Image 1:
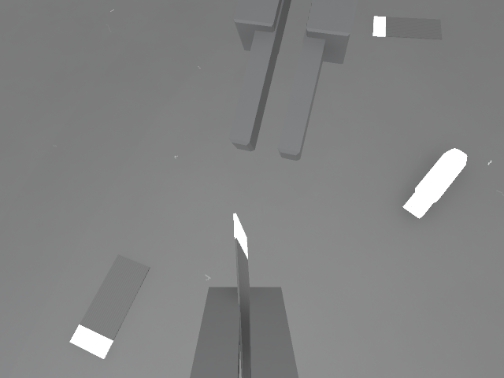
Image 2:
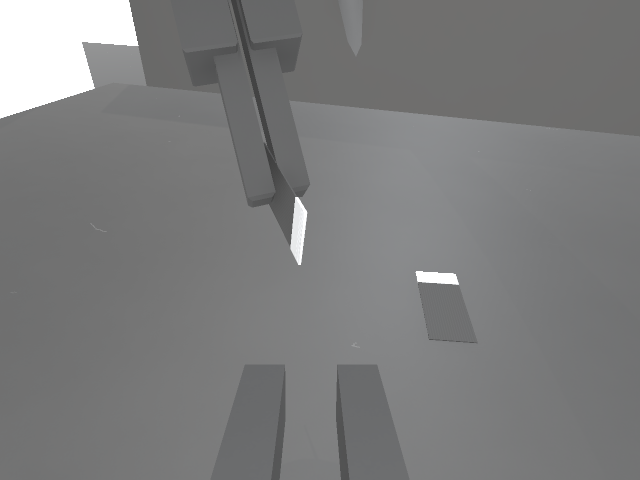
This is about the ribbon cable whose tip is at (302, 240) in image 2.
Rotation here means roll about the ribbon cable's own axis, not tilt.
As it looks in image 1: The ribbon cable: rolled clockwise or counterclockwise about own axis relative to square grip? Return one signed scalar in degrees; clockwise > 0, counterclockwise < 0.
-10
